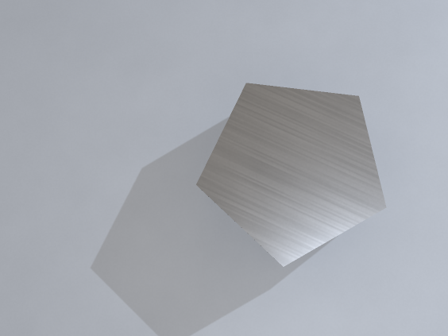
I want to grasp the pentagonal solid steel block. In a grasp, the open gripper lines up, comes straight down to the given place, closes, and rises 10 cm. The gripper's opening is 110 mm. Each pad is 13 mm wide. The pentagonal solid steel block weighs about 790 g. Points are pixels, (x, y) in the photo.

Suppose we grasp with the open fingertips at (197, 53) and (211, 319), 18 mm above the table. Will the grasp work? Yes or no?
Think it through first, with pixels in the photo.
Way in: clear.
The fingers overlap it by 11 mm from their tips.
They meet a corner or a slope.
That's too steep for friction to hold.
Answer: No
